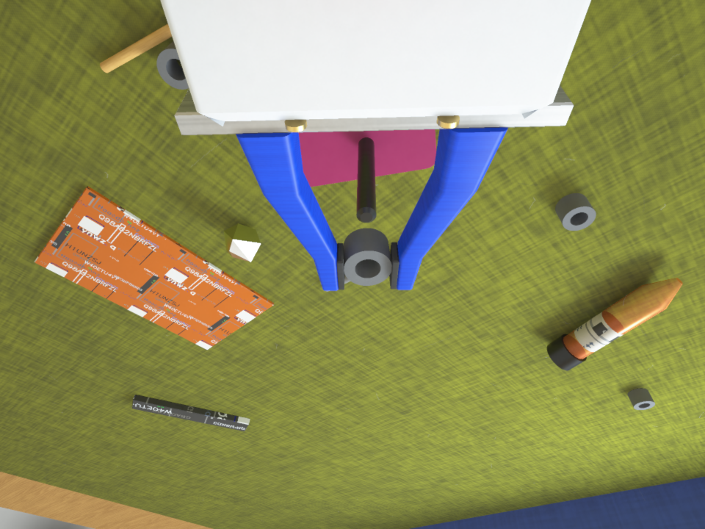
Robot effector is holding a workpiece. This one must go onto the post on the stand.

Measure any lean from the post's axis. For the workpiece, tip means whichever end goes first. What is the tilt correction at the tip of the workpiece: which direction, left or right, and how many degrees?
Right, 3°
